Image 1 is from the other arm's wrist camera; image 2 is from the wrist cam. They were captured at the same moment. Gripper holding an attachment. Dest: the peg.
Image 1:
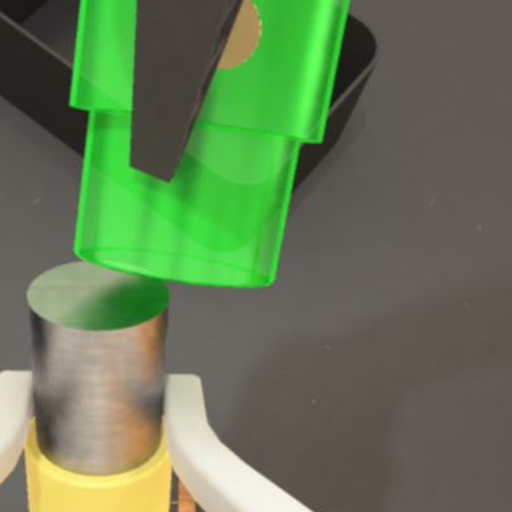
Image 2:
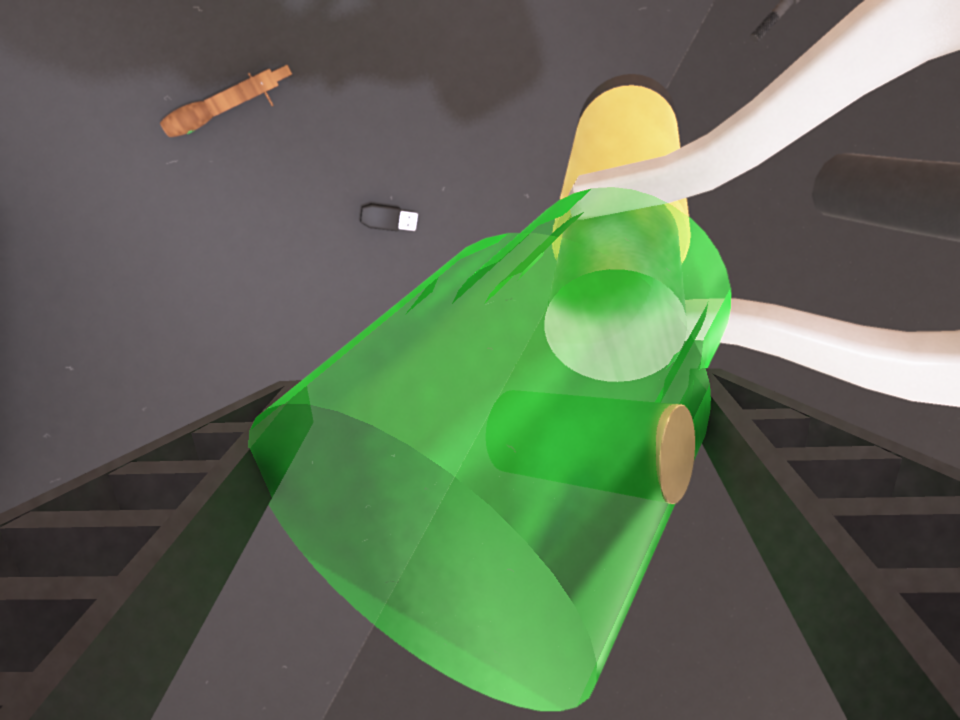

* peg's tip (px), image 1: (98, 293)
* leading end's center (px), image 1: (173, 265)
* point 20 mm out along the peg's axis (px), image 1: (98, 180)
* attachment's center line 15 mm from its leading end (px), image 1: (188, 170)
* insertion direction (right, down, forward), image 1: [-0.03, 0.81, 0.59]
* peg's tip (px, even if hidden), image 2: (613, 329)
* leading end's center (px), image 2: (618, 290)
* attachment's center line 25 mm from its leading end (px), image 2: (542, 388)
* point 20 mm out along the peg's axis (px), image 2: (608, 409)
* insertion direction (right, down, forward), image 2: [0.21, -0.63, 0.75]
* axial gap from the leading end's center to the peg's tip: 7.6 mm
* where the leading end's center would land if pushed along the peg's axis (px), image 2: (619, 264)
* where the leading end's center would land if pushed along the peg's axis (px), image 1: (171, 306)
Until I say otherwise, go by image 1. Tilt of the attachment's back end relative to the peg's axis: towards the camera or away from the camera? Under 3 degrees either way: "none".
away
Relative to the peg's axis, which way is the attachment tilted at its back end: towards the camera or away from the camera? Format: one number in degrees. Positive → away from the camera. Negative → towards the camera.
19
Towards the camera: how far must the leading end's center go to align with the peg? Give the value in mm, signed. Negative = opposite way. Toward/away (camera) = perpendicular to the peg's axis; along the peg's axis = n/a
-3.8
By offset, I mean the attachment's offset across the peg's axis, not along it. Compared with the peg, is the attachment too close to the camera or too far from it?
Too close
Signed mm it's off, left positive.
-12.4 mm
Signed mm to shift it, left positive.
12.4 mm
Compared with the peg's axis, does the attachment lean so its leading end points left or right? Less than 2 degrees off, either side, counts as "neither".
left
